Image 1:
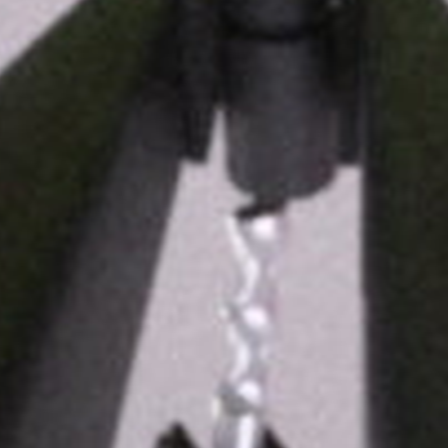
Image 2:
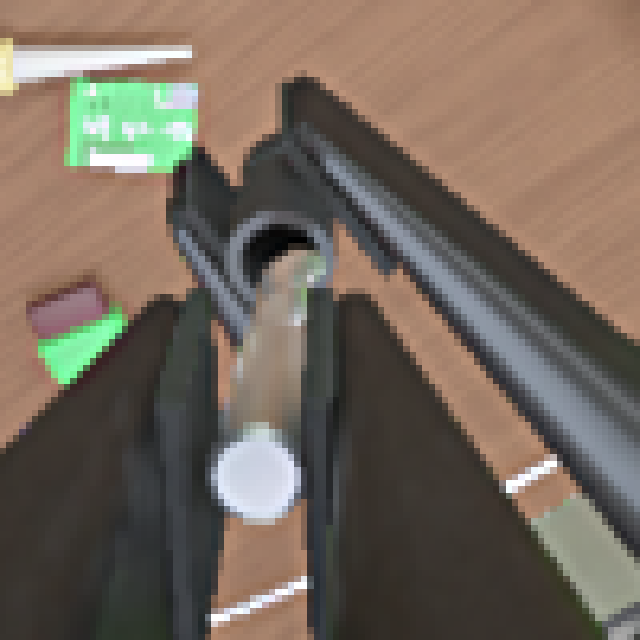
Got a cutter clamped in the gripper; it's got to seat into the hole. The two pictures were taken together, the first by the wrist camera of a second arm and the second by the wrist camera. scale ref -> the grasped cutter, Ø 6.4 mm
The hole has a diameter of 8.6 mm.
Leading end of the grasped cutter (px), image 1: (260, 209)
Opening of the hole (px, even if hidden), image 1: (282, 167)
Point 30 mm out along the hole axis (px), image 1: (291, 373)
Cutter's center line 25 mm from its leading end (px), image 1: (246, 343)
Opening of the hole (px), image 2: (280, 261)
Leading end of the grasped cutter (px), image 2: (296, 270)
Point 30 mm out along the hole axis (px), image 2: (267, 396)
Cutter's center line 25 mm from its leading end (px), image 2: (286, 326)
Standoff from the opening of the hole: 6 mm
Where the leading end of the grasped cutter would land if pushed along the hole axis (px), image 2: (298, 248)
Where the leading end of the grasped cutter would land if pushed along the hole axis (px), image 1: (258, 166)
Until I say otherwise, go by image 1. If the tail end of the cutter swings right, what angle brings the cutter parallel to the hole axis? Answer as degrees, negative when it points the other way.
+6
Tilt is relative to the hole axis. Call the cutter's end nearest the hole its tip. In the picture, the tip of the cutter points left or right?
right
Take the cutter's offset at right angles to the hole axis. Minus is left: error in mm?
-2 mm
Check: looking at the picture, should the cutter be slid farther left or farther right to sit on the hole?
Farther right
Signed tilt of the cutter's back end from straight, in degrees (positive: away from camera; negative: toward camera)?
+11°
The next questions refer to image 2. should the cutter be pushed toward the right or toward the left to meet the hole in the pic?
toward the left
